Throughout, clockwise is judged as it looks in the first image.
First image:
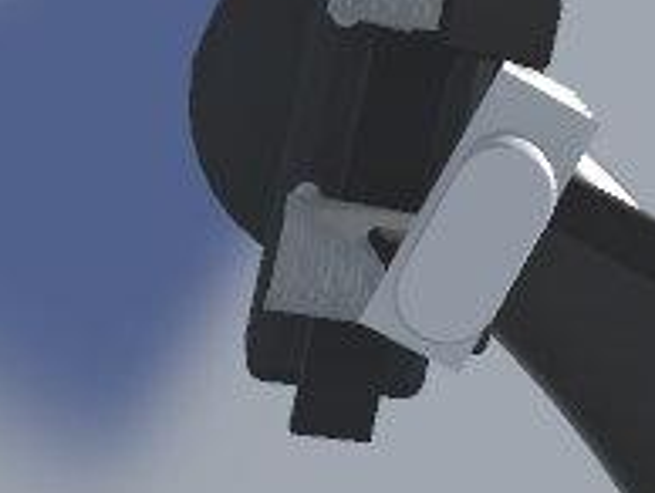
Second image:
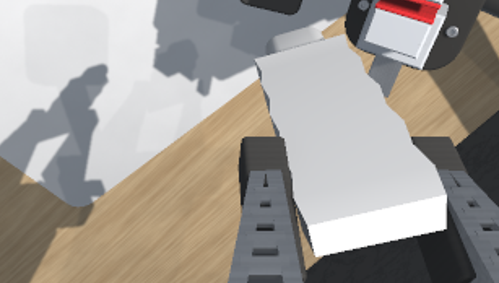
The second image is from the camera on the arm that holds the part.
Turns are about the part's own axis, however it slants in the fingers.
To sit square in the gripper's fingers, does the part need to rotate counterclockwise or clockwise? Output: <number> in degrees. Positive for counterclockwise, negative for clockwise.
17
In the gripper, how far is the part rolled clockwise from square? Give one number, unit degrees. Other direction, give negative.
17
